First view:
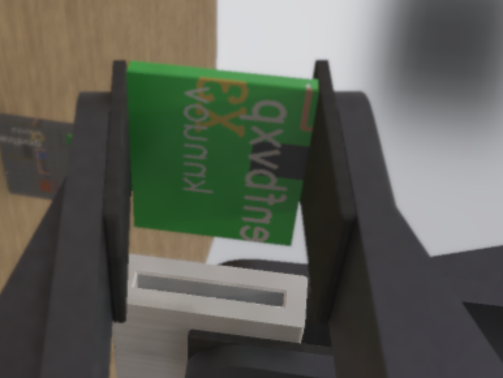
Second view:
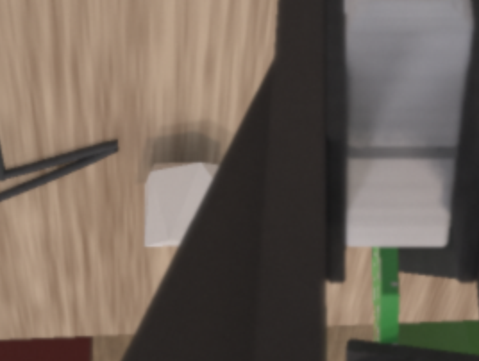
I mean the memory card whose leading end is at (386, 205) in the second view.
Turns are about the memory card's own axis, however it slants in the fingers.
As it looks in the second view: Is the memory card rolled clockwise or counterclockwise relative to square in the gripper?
counterclockwise

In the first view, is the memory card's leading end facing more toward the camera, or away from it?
away
